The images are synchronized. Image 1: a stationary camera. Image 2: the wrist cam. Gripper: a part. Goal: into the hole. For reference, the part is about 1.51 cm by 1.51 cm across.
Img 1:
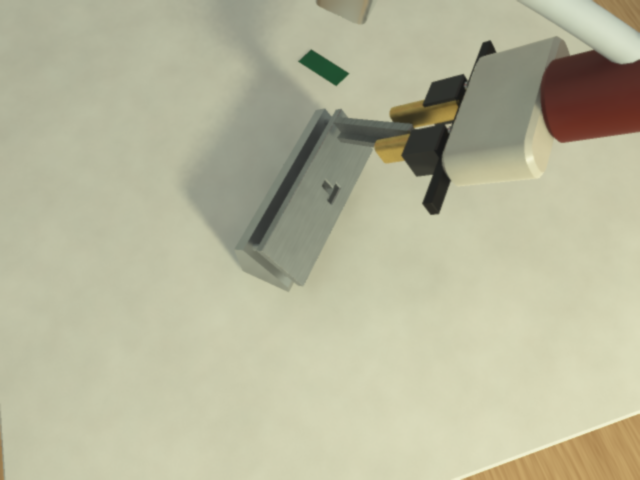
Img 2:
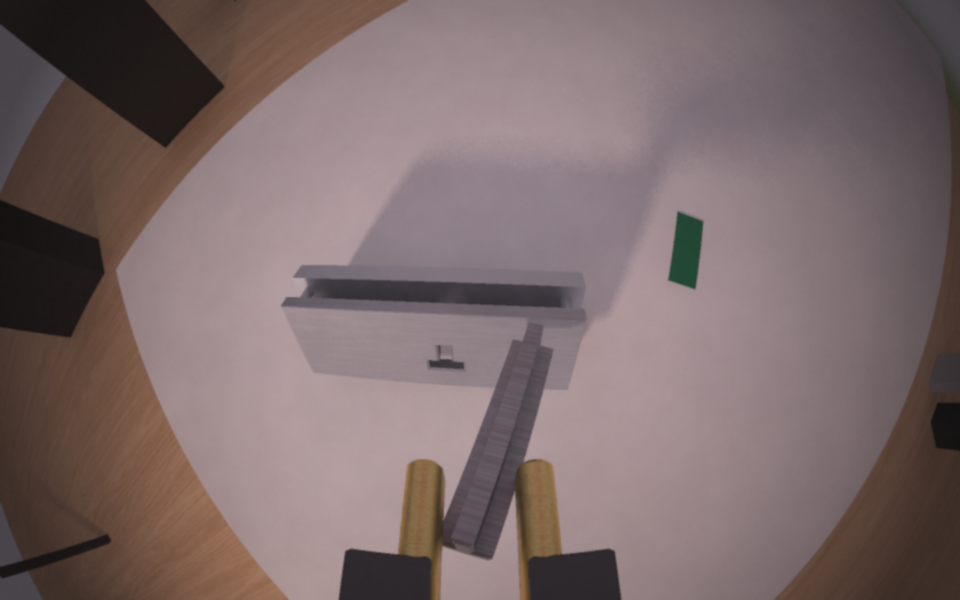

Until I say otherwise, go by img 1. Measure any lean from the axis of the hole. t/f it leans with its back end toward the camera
true
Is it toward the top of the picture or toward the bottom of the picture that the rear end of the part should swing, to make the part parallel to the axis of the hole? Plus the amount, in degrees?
up, 10°
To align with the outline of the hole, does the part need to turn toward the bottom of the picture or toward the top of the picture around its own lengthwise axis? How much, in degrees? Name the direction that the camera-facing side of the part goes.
down, 1°
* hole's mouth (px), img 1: (330,189)
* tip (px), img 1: (340,127)
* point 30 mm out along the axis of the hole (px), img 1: (360,188)
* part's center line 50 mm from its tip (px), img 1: (387,132)
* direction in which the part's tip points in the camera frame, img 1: [-0.58, -0.25, 0.78]
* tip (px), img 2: (534,337)
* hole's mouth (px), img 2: (445,358)
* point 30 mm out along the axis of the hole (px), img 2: (434,418)
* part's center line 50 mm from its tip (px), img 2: (493,464)
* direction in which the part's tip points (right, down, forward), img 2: [0.31, -0.63, 0.71]
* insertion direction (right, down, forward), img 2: [0.07, -0.65, 0.76]
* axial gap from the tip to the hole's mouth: 10.4 mm
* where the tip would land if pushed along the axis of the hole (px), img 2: (533,316)
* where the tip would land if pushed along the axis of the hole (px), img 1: (329,128)
